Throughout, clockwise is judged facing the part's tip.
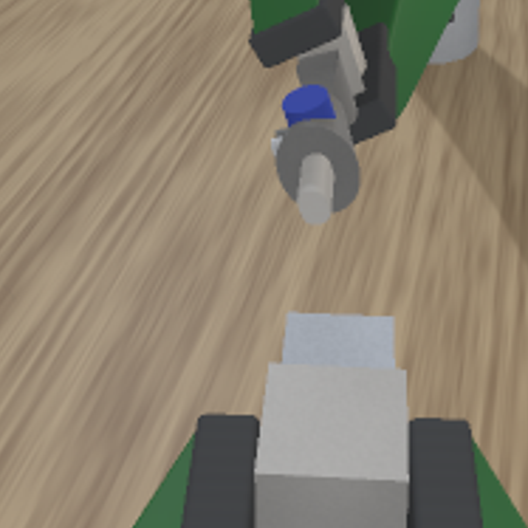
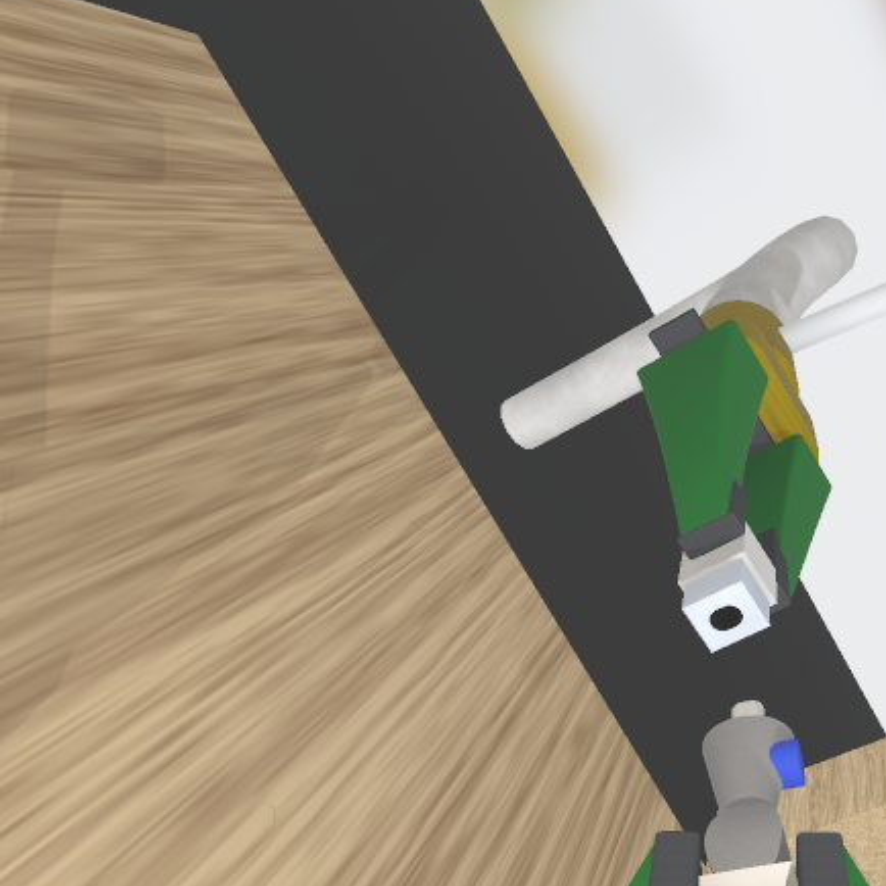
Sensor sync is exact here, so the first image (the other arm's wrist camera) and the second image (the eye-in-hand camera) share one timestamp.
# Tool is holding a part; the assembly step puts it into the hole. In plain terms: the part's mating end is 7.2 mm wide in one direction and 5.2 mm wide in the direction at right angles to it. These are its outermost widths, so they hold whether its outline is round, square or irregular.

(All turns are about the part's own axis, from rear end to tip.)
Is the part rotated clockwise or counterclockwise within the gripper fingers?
Clockwise
